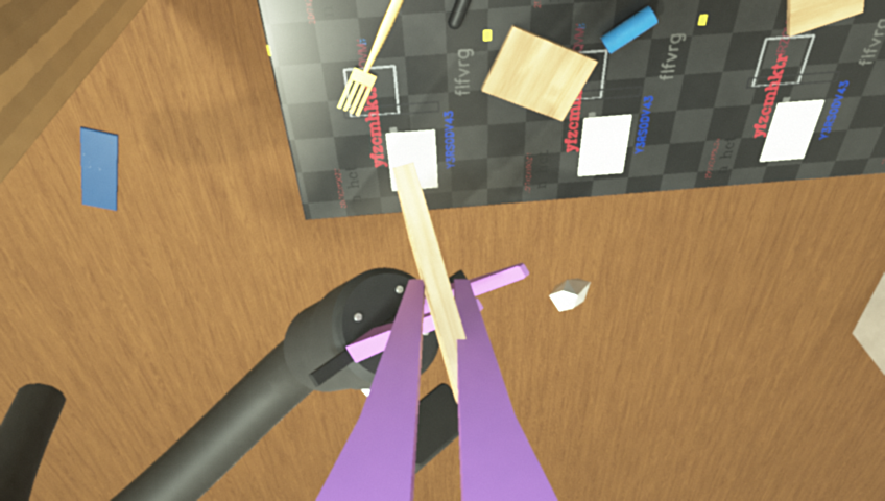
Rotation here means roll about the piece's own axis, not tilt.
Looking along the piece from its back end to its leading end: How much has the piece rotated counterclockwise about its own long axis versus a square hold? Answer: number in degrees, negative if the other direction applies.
+16

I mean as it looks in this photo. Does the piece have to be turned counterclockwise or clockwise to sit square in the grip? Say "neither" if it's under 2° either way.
clockwise

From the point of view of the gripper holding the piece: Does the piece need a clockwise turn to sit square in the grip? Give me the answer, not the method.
yes
